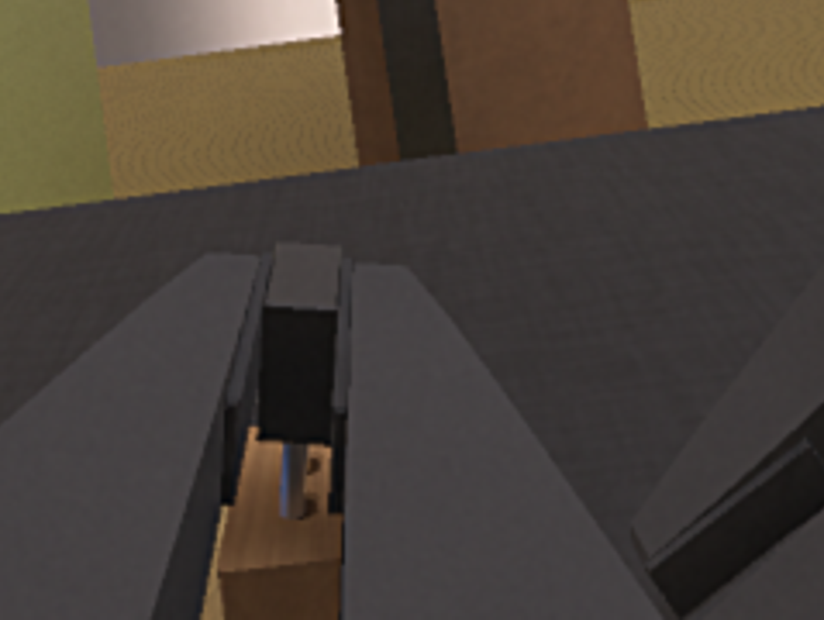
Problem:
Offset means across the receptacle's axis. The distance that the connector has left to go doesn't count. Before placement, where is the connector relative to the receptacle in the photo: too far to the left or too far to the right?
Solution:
It's too far to the left.
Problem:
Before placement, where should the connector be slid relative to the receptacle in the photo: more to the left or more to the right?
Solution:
It should be slid more to the right.
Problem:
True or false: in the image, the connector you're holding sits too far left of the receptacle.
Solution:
True
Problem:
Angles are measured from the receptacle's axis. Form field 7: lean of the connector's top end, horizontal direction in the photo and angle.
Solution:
Right, 11°
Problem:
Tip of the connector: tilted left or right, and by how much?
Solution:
Left by 11°
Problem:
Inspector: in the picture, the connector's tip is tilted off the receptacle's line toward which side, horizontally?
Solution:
Left
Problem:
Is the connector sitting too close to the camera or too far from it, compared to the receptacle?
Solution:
Too close
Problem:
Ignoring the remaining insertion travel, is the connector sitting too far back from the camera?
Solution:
No.
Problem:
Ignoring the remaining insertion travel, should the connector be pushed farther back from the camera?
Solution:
Yes.
